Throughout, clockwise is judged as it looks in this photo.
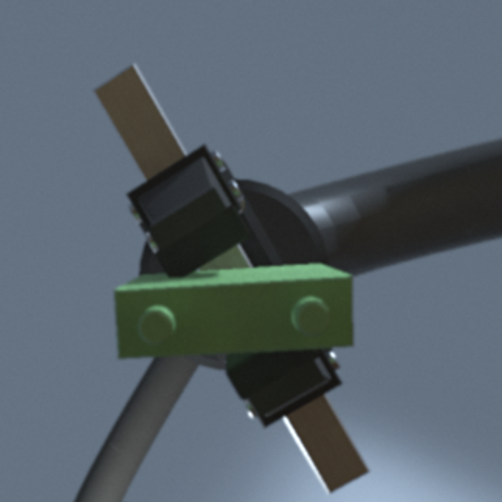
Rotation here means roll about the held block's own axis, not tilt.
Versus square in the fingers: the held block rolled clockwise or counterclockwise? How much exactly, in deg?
clockwise, 28°
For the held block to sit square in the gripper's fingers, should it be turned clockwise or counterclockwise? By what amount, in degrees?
counterclockwise, 28°
